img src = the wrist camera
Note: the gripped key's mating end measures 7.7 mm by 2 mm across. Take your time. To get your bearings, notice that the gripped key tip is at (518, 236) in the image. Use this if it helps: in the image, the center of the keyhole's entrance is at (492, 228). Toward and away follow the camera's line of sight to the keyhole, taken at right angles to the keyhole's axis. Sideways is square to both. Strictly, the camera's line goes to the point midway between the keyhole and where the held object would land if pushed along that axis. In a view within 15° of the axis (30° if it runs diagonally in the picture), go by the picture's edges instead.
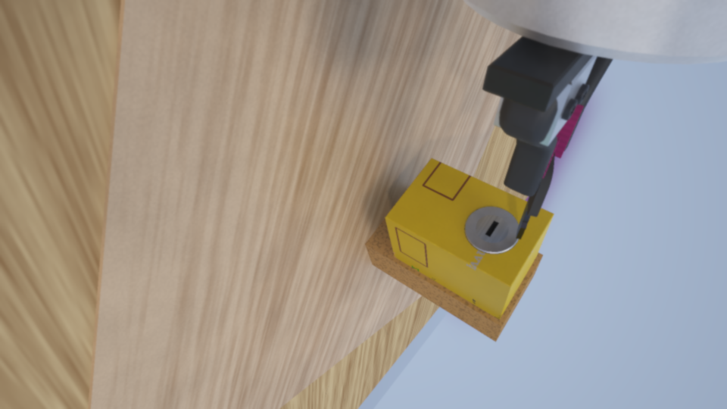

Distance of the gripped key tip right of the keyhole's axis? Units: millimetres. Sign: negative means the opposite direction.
11.2

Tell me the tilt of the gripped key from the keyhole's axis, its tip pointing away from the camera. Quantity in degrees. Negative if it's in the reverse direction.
-10

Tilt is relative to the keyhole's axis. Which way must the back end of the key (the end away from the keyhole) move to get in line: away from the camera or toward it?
Toward it

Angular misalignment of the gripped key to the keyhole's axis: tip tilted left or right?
left

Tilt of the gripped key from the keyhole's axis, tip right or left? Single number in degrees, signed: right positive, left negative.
-3

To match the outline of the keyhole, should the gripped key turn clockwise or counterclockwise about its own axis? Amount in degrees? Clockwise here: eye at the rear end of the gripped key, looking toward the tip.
19° clockwise

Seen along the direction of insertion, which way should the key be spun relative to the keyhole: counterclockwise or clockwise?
It should be spun clockwise.

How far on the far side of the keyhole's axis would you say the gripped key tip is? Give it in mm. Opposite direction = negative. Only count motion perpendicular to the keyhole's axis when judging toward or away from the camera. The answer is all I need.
-2.8

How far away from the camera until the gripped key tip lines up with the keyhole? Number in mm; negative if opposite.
2.8

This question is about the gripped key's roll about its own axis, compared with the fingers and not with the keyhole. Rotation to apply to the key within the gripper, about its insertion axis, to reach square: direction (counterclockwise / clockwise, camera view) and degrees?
clockwise, 19°

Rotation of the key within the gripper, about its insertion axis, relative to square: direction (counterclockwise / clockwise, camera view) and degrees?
counterclockwise, 19°

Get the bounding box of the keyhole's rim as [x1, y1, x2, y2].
[484, 220, 499, 237]

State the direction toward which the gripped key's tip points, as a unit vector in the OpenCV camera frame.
[0.05, 0.65, 0.76]

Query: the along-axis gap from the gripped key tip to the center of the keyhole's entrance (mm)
3.5

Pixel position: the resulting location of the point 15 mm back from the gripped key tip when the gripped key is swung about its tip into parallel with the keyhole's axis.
(524, 218)

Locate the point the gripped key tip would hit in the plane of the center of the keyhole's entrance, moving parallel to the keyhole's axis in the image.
(517, 240)

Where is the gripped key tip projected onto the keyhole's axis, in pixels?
(492, 224)
